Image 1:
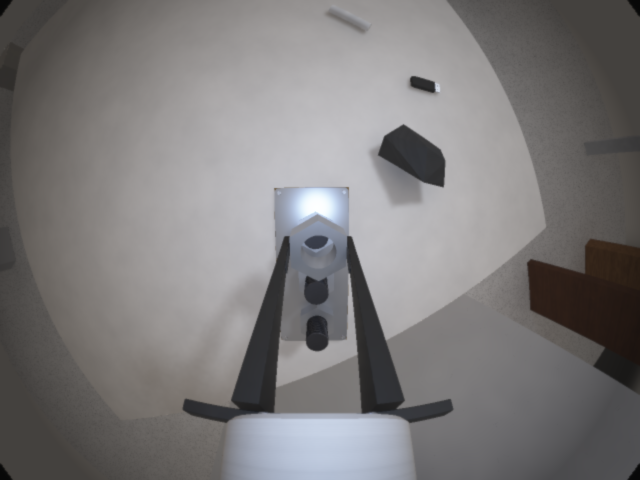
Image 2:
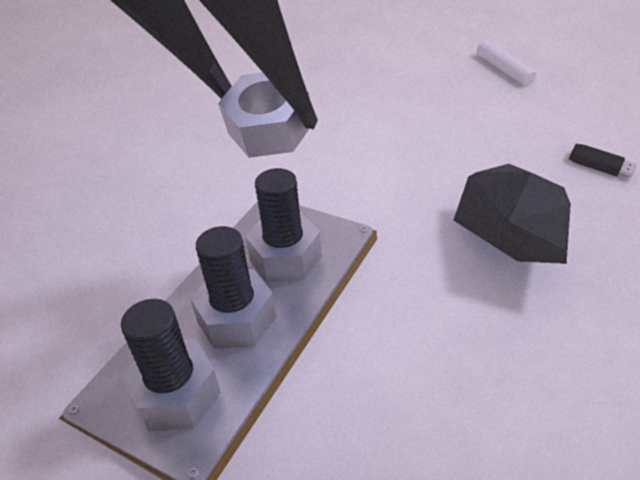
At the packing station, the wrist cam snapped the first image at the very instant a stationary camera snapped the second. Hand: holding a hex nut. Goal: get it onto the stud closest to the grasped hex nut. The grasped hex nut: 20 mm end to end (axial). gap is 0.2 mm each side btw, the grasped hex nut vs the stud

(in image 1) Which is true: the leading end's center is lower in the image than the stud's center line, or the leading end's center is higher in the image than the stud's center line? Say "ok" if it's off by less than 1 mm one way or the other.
ok

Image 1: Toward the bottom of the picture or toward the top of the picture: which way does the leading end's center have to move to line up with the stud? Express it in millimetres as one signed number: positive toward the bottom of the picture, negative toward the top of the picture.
-0.4

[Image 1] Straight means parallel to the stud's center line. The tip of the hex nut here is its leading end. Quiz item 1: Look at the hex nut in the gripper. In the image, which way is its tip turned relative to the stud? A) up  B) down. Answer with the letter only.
A

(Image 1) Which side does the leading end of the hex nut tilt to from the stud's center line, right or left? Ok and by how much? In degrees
Left, 1°

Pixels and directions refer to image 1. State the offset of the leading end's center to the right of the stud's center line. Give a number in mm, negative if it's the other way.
1.8
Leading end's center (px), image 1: [317, 242]
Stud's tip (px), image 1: [315, 236]
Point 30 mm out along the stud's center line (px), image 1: [315, 241]
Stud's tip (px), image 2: [275, 179]
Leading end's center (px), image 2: [271, 128]
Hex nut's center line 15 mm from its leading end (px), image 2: [265, 105]
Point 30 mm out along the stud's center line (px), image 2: [269, 132]
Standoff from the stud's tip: 33.2 mm
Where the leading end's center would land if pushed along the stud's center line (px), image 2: [277, 180]
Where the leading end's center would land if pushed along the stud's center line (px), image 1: [317, 237]

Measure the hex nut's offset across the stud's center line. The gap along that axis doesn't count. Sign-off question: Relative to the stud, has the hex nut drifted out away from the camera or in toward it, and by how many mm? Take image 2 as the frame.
In toward the camera, 1.4 mm

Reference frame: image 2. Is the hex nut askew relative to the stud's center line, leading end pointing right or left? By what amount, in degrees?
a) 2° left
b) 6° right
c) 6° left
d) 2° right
b
